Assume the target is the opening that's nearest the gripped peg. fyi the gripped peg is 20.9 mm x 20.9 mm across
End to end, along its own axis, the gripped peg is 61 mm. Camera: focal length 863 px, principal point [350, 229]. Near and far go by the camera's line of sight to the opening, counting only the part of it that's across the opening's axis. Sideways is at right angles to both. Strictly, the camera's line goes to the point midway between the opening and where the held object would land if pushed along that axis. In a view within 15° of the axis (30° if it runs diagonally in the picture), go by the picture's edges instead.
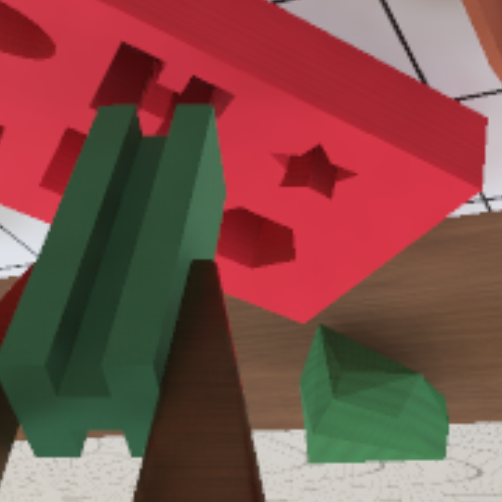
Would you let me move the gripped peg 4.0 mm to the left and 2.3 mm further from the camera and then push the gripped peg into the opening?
No. Swing the gripped peg's tail end 16° further from the camera, pivoting on its tip. Turn it 32° clockwise, as seen from its tail end. Then make that move, and slide it straight in.

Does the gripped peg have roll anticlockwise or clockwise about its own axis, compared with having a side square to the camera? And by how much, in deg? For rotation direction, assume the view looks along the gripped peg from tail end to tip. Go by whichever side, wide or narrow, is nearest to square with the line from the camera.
Anticlockwise, 22°

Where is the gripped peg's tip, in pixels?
[165, 151]

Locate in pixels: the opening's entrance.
[160, 101]

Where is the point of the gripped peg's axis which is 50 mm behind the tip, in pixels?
[107, 354]

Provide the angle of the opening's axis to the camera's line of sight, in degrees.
52°

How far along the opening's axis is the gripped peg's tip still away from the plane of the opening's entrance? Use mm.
12.6 mm

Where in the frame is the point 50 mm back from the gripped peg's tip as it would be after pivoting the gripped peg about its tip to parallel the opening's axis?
[83, 394]

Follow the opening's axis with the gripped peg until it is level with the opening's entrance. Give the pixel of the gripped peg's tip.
[182, 102]

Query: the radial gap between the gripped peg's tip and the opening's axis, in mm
4.6 mm
